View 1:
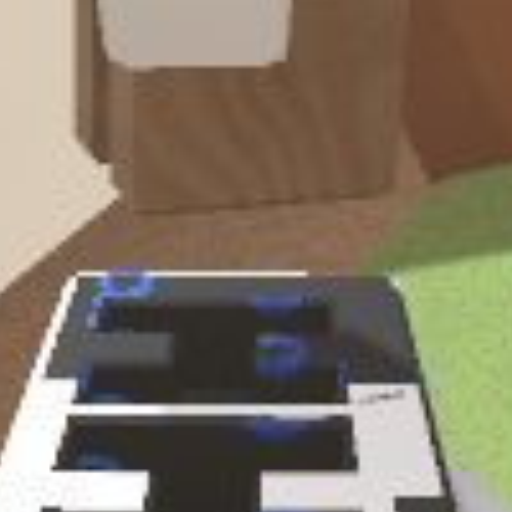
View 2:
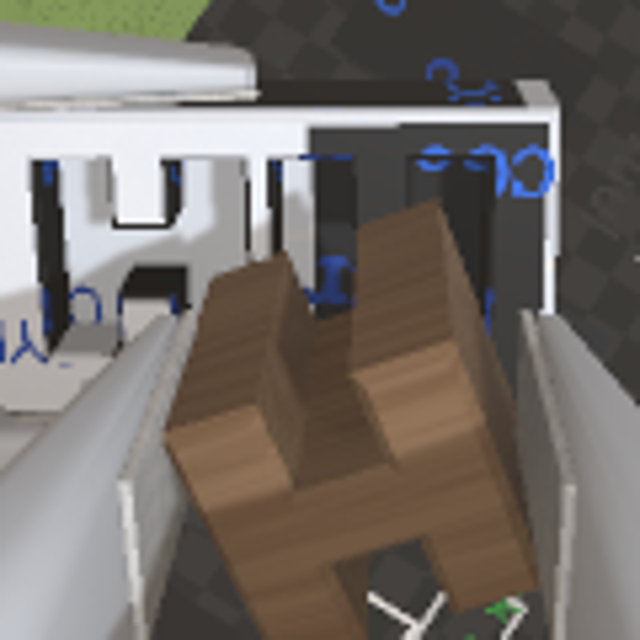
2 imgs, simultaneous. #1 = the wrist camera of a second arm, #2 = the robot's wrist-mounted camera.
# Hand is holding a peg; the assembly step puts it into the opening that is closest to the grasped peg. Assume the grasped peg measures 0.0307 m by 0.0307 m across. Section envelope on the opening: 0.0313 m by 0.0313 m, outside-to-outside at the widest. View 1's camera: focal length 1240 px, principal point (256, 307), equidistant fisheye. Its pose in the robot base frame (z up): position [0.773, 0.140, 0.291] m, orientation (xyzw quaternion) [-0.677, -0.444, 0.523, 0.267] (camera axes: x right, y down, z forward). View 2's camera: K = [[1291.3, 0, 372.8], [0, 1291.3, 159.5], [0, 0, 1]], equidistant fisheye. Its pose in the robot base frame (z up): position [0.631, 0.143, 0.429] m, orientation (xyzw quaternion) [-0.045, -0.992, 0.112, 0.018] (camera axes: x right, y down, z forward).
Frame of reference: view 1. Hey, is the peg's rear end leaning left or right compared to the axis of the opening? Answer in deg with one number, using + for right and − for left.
2
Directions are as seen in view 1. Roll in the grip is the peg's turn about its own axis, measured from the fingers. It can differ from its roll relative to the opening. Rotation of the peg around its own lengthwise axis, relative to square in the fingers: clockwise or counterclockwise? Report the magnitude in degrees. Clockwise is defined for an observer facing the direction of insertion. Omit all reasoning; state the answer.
counterclockwise, 20°
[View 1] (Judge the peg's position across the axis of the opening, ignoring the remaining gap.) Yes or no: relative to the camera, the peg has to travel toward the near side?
No
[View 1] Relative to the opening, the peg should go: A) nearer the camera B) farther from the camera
B
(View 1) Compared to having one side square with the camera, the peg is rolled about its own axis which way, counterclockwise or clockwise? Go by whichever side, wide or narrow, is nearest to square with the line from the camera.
counterclockwise
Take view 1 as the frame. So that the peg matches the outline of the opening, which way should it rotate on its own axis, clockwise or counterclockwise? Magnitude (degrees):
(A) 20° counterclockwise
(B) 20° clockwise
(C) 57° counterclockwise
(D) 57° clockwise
B
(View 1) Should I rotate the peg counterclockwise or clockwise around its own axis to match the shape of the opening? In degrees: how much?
clockwise, 20°
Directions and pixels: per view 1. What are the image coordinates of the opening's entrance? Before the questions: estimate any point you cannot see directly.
(215, 345)
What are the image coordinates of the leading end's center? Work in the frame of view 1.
(225, 170)
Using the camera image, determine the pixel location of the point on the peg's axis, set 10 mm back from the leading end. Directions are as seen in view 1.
(227, 90)
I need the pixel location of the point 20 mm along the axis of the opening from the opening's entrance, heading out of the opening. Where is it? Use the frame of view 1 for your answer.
(212, 198)
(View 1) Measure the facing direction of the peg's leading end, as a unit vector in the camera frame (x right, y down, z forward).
[-0.03, 0.92, 0.40]
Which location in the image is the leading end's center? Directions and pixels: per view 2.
(365, 338)
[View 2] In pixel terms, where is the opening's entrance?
(381, 264)
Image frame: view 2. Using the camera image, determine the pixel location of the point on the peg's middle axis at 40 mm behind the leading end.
(359, 501)
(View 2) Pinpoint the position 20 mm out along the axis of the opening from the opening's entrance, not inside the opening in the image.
(380, 314)
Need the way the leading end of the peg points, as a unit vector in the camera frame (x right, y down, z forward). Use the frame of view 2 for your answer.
[0.01, -0.29, 0.96]
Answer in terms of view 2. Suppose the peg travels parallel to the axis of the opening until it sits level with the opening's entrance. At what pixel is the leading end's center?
(368, 274)
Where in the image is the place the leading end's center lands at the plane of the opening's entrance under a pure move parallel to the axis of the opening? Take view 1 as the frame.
(227, 351)
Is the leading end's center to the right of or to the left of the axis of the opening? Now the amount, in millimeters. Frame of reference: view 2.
left, 1.8 mm
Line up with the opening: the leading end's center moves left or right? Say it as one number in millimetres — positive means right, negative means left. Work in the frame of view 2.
1.8
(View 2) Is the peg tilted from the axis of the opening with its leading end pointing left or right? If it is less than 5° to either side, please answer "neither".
neither
